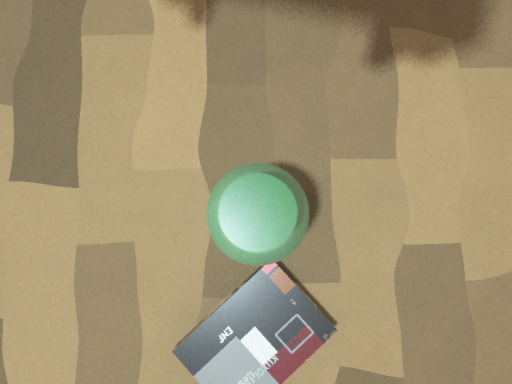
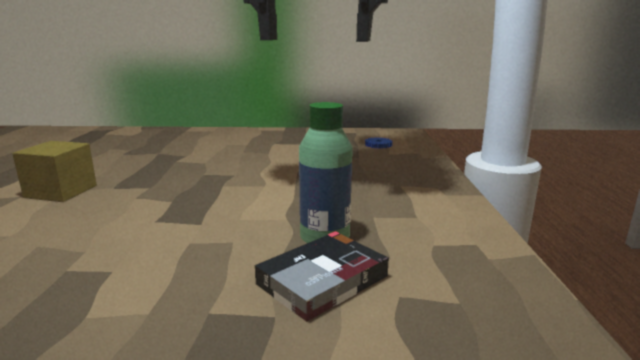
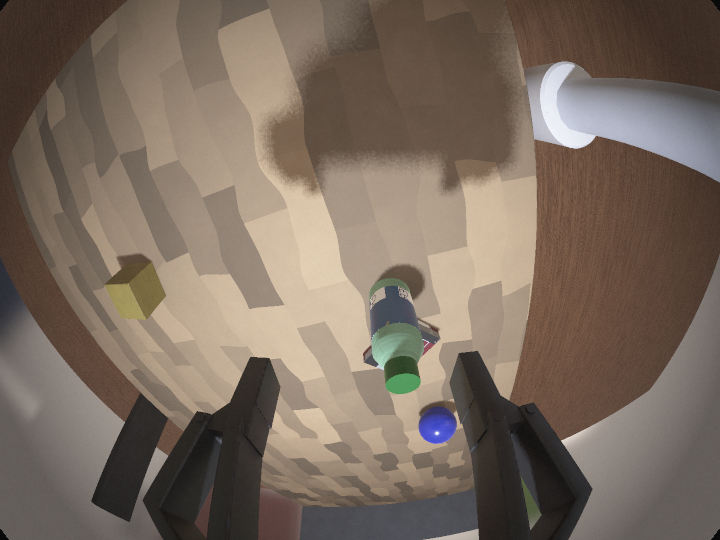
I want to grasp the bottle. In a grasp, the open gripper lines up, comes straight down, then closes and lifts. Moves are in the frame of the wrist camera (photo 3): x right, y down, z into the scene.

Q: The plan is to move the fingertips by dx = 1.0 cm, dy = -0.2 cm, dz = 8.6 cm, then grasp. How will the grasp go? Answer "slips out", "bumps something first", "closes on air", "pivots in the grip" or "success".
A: closes on air
